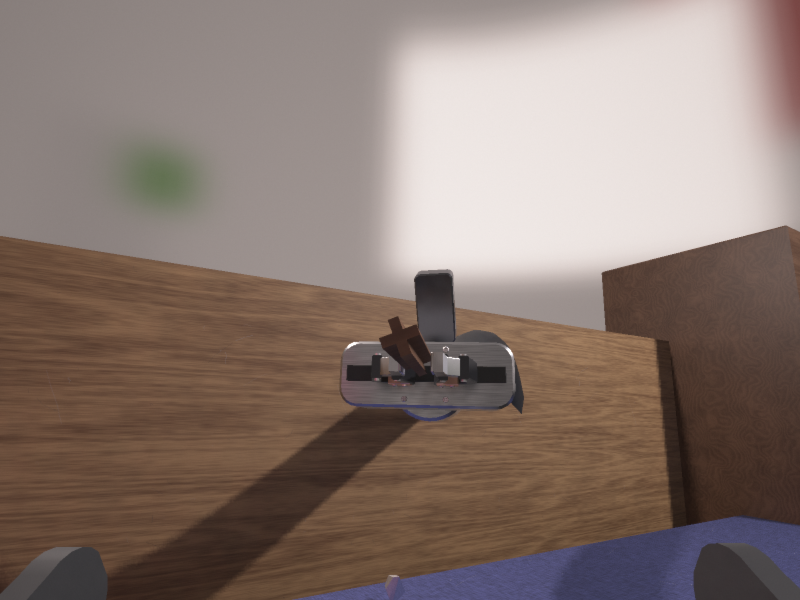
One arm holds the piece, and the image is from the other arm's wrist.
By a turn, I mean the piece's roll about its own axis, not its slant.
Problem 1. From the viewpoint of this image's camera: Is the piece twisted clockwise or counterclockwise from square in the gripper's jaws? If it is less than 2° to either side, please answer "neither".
counterclockwise
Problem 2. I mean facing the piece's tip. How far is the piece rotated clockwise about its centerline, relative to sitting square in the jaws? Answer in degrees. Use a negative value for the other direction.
-21
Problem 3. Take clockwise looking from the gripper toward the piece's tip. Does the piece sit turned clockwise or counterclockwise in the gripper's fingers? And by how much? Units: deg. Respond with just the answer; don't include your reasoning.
21° clockwise
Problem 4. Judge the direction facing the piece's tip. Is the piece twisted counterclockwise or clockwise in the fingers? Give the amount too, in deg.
21° counterclockwise
